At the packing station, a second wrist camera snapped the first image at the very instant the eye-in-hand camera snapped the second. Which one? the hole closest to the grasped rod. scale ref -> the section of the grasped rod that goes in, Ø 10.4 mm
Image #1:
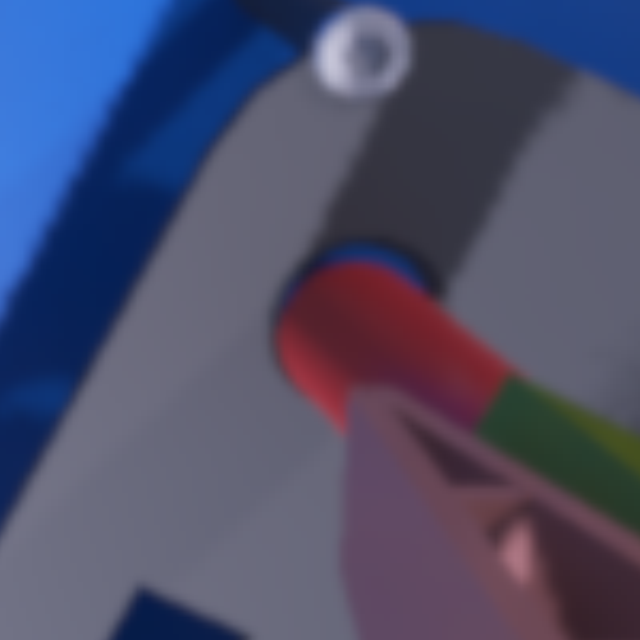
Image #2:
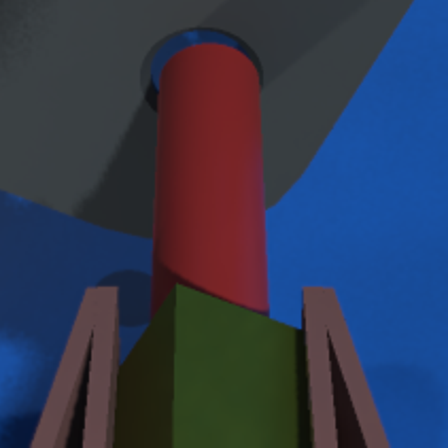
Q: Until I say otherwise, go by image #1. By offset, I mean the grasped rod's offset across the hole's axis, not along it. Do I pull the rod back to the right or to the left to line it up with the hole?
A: right
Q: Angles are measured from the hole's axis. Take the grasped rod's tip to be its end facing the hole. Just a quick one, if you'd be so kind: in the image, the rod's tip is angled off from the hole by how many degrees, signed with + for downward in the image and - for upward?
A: +3°
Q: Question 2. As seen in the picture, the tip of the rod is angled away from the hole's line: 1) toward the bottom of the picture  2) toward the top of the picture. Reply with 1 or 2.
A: 1
